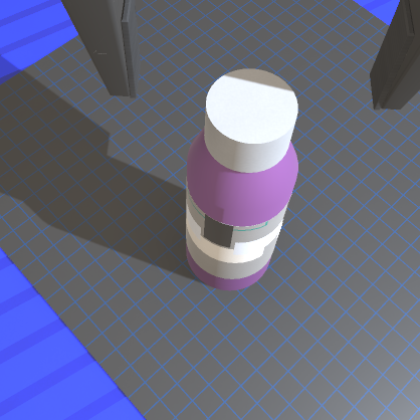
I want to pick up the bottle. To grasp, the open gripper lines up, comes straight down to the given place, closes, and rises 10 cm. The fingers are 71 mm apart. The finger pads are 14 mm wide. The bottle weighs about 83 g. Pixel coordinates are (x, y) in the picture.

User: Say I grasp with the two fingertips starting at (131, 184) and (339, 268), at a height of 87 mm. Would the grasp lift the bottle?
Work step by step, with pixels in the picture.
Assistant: Way in: clear.
Between the pads: nothing. They close 5 mm to the side of it.
Answer: No.
